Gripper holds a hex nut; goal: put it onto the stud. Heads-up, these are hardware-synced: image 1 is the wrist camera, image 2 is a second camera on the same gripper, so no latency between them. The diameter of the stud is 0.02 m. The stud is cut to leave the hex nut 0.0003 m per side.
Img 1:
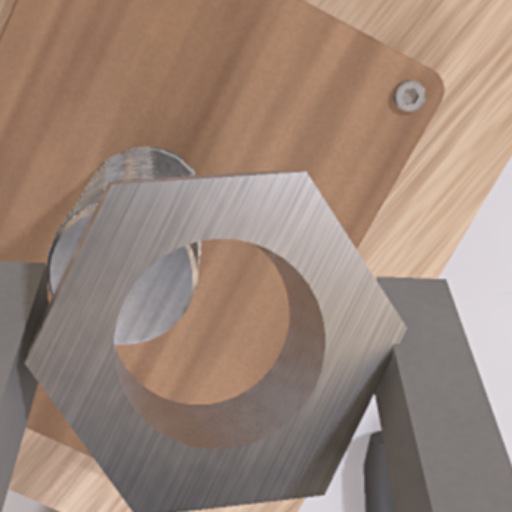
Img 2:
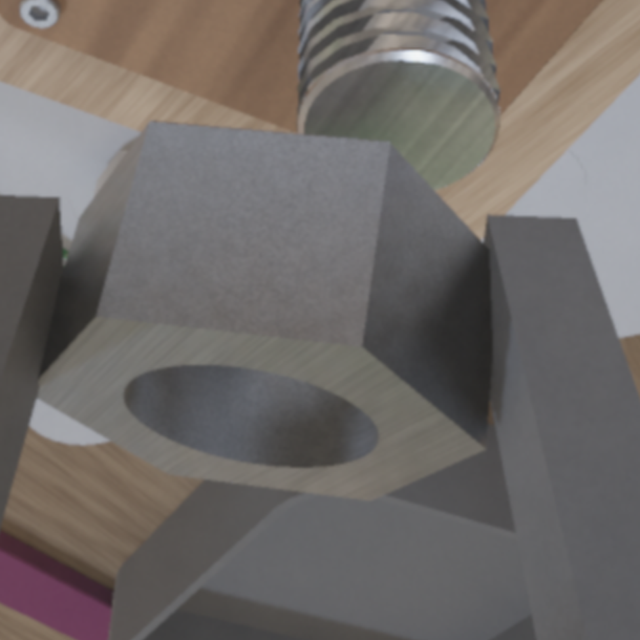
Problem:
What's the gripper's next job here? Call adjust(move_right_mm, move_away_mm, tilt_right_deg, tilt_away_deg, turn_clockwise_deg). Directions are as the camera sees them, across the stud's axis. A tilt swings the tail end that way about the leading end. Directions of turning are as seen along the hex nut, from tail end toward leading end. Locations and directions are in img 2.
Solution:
adjust(10.4, 0.9, 8, -11, 0)
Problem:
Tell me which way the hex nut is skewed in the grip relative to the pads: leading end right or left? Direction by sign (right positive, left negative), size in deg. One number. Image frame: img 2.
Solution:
+8
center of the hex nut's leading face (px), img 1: [201, 316]
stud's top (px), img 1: [121, 276]
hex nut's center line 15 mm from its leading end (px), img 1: [218, 341]
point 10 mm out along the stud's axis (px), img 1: [112, 302]
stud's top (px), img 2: [399, 132]
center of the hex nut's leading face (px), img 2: [285, 235]
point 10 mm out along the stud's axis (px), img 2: [403, 210]
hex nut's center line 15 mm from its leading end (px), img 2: [254, 396]
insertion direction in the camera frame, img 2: [0.01, -0.72, 0.69]
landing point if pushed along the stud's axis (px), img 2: [288, 126]
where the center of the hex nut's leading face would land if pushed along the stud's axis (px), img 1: [203, 279]
